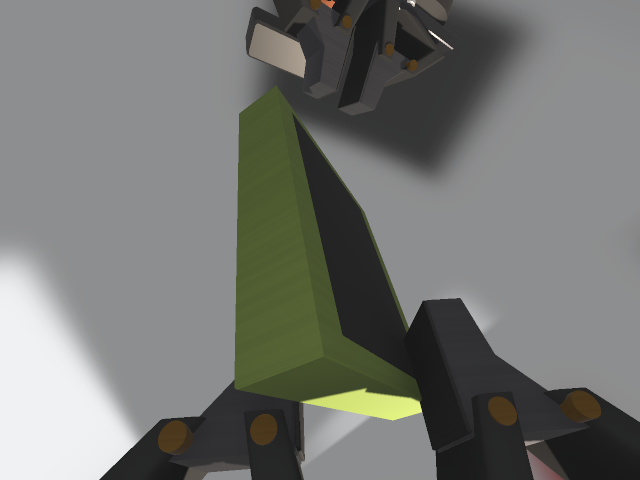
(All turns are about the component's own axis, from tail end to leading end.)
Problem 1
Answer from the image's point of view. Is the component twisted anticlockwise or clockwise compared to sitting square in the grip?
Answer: anticlockwise
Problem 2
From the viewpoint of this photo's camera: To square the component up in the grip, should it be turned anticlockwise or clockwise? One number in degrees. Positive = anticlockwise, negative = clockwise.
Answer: -31
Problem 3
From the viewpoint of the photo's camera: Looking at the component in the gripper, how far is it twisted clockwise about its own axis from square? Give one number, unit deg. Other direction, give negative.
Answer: -31
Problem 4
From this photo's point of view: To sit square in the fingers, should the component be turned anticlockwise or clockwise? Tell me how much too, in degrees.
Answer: 31° clockwise
